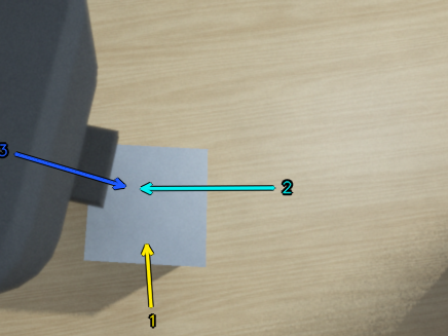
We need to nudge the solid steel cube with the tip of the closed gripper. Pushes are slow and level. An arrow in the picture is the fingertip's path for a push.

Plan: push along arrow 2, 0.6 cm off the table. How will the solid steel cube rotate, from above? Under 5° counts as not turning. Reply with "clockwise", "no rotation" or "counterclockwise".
counterclockwise
